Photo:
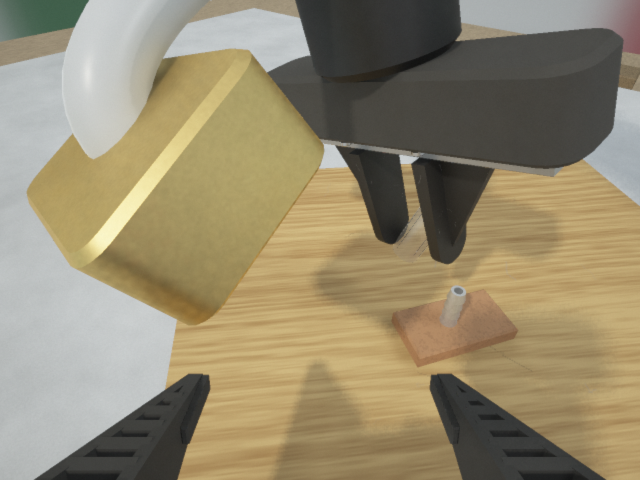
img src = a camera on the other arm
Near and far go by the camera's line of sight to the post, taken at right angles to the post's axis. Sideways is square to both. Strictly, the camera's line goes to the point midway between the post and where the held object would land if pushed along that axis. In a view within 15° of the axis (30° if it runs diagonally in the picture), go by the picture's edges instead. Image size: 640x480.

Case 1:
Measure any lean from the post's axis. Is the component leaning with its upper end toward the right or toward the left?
Its upper end is leaning toward the right.
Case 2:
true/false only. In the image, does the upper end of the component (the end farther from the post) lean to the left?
false
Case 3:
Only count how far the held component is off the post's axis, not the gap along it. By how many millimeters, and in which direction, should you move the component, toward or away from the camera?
11.9 mm toward the camera
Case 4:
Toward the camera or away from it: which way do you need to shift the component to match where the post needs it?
Toward
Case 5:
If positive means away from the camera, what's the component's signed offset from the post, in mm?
+11.9 mm
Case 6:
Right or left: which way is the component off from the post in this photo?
It's off to the left.
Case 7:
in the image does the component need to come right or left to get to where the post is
right
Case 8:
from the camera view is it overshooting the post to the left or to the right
to the left
